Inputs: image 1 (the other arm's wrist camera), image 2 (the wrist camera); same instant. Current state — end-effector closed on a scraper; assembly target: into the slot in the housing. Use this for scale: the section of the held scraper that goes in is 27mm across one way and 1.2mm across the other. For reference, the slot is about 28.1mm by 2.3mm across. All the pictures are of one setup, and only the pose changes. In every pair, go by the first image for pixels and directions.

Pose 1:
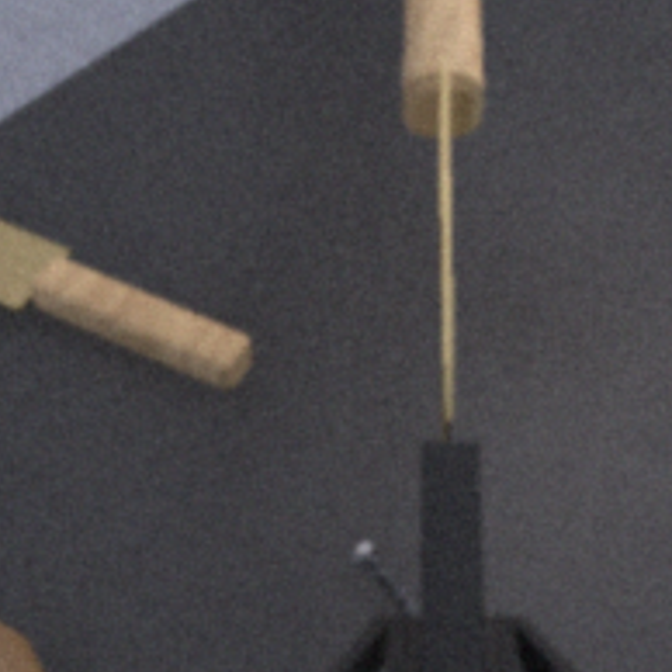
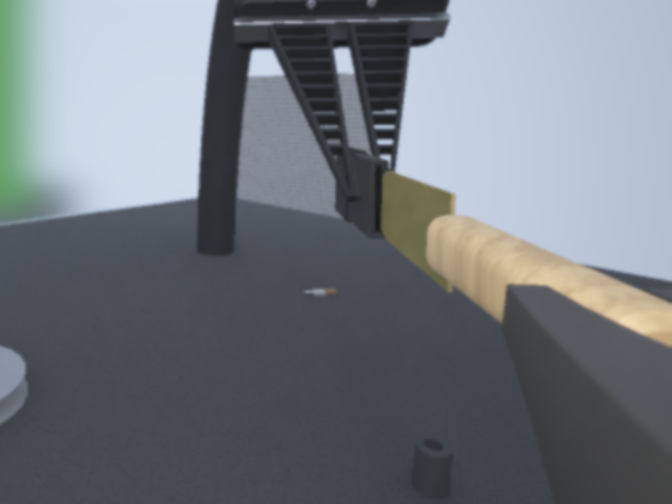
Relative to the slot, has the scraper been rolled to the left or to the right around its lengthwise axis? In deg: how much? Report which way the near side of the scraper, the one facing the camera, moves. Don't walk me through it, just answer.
0.0°
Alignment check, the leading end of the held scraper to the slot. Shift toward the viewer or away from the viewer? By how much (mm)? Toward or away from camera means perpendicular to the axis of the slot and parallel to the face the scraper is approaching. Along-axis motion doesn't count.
0.1 mm away
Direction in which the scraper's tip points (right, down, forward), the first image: [0.00, 0.71, -0.70]

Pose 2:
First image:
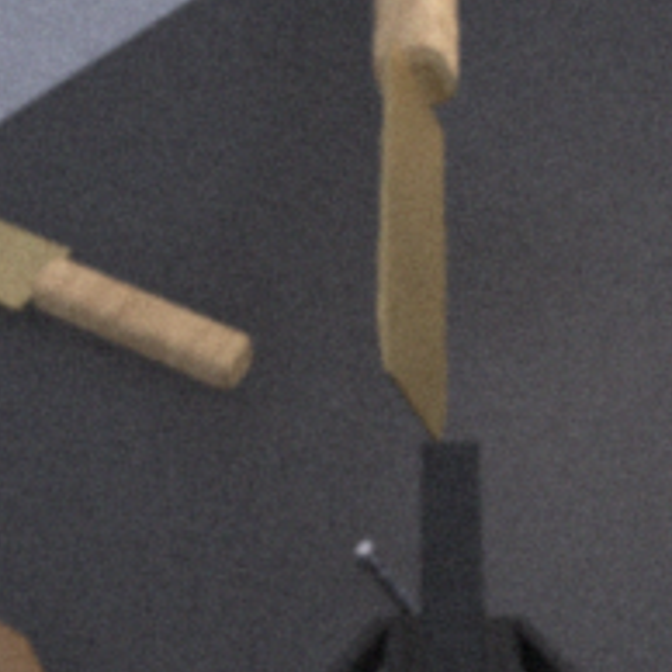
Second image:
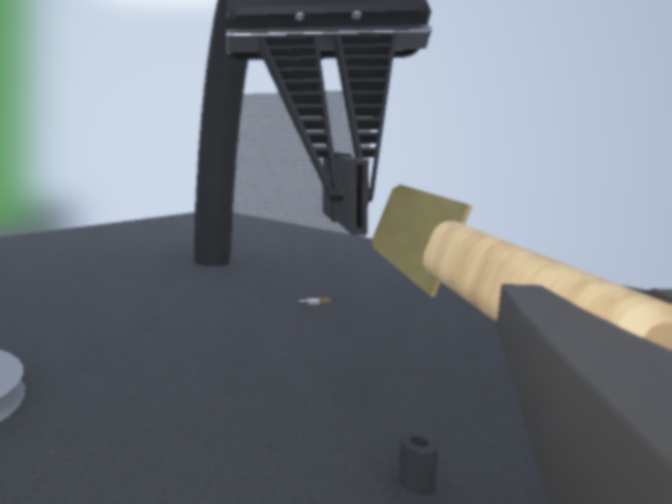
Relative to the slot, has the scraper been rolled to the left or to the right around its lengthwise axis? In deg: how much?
20.4° left
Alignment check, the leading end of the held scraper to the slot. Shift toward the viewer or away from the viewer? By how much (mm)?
4.5 mm toward
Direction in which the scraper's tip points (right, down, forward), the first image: [0.00, 0.72, -0.70]

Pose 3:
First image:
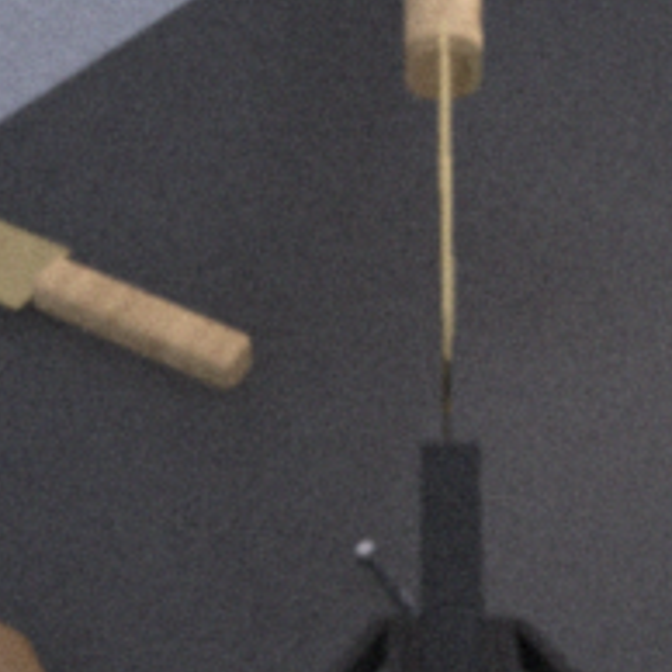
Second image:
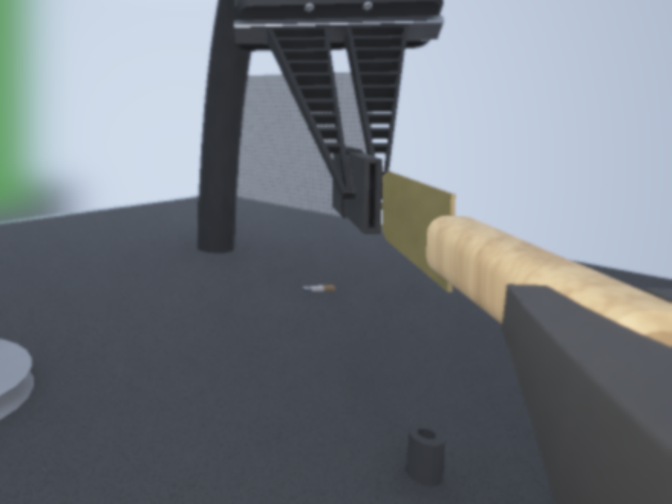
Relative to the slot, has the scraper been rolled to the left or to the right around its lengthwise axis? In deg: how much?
0.0°
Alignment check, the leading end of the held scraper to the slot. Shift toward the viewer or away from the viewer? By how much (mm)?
0.0 mm
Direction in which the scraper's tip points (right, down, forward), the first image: [0.00, 0.71, -0.70]

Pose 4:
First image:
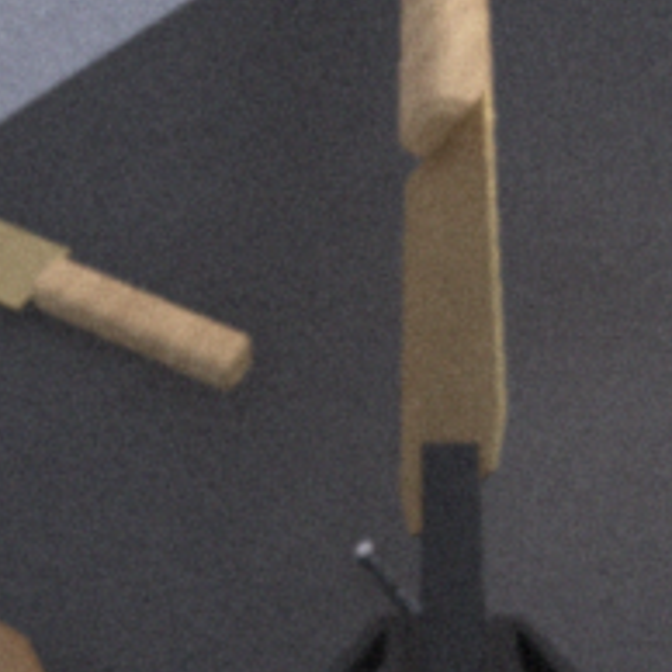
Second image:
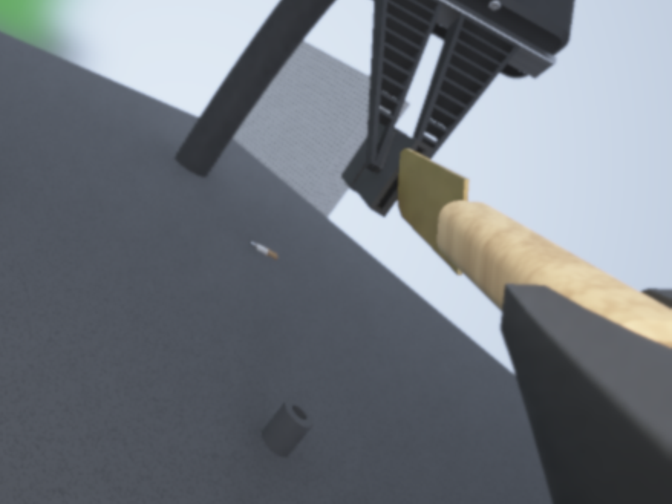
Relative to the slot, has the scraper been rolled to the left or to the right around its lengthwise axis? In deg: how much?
30.6° right
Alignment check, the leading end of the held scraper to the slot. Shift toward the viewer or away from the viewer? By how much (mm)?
0.2 mm toward
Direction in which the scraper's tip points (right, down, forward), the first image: [0.00, 0.71, -0.70]
